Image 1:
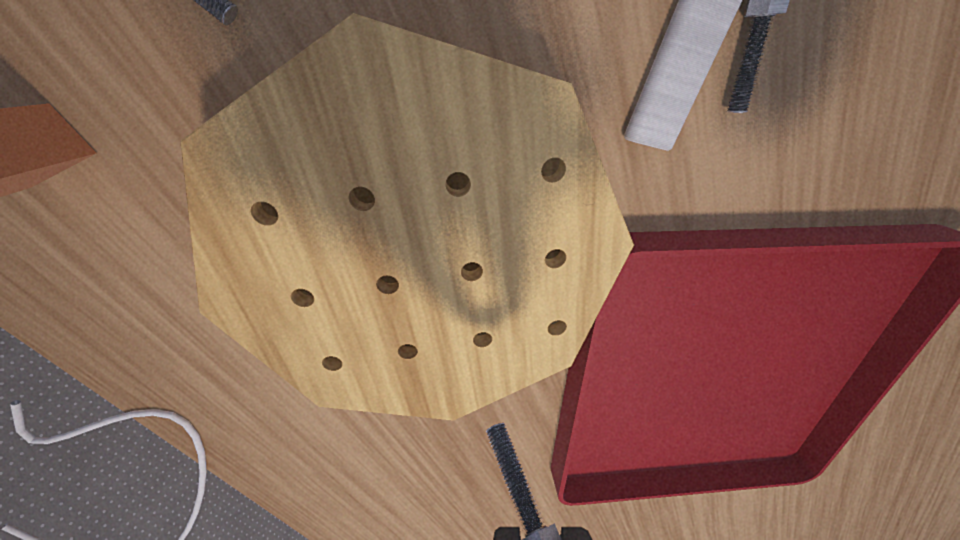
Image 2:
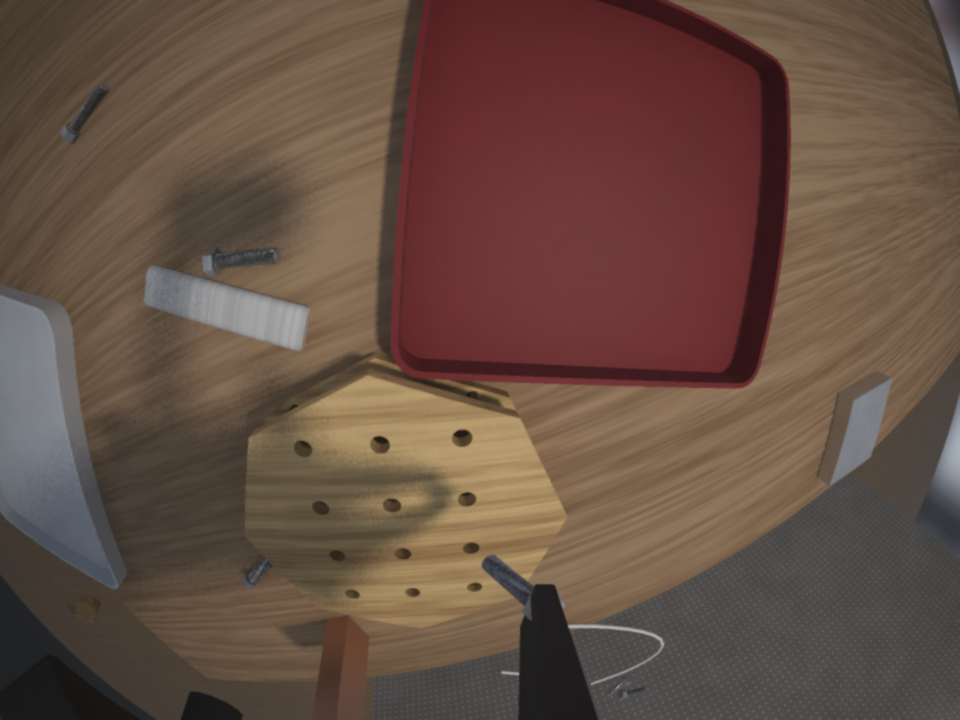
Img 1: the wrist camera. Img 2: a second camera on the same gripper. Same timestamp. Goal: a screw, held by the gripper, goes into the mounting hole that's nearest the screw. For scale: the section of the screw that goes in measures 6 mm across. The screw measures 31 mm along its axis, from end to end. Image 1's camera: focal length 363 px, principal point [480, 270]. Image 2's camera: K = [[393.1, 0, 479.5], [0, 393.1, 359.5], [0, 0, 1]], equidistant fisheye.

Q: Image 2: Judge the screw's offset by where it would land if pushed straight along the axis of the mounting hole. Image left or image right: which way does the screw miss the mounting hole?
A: Image right
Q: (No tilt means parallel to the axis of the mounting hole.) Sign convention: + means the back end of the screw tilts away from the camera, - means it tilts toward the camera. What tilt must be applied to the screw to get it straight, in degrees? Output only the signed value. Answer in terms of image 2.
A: +13
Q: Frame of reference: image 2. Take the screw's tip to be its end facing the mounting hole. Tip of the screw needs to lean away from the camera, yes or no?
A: No
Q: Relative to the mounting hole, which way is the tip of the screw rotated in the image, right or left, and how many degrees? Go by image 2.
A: Left, 24 degrees
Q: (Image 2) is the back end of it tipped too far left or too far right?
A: right
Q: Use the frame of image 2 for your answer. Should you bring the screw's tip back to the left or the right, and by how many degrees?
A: The right, 24°
